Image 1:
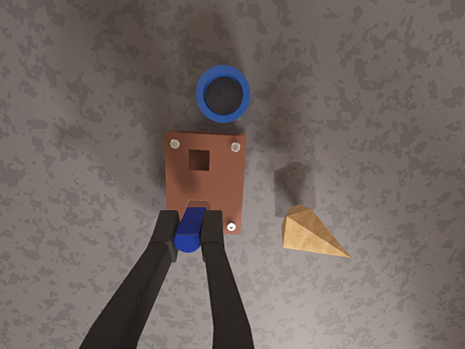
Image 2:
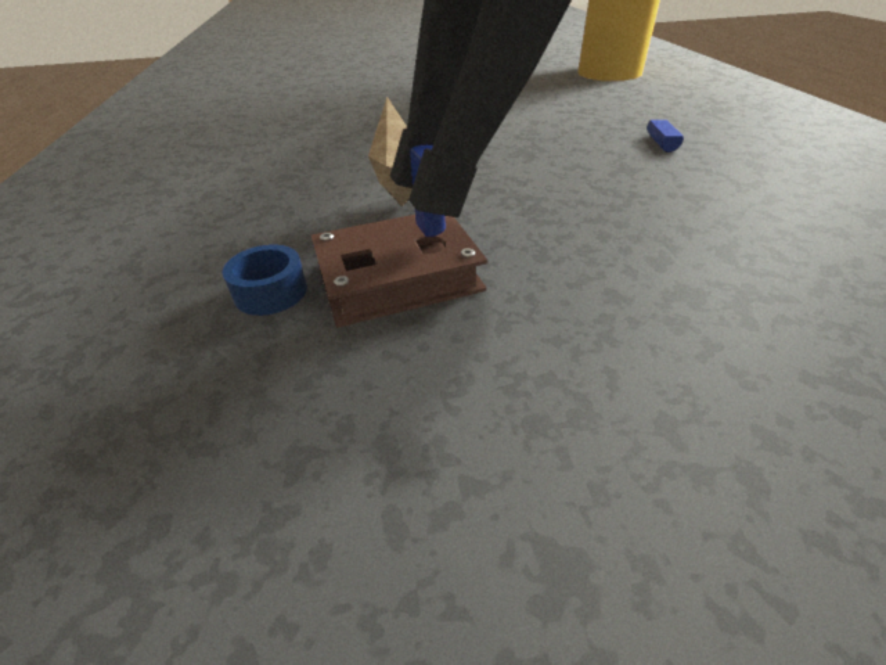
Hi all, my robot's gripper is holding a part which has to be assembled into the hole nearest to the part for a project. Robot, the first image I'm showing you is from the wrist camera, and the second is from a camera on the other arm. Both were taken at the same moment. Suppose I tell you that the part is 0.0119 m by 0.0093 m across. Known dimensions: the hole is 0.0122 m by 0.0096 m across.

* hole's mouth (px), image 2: (428, 244)
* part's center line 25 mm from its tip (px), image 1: (188, 237)
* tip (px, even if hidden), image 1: (196, 212)
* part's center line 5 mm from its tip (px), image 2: (428, 216)

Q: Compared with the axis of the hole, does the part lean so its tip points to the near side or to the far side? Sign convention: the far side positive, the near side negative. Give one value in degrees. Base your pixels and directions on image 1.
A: 0
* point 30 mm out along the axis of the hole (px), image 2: (423, 165)
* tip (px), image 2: (429, 229)
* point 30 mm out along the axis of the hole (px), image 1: (189, 234)
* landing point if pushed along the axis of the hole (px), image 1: (198, 207)

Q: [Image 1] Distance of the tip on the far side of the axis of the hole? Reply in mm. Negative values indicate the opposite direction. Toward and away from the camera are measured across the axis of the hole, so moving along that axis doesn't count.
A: 0.7
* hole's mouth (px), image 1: (198, 206)

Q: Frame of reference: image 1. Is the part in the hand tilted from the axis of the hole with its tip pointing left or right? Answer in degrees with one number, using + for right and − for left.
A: 0
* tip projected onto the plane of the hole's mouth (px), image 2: (430, 244)
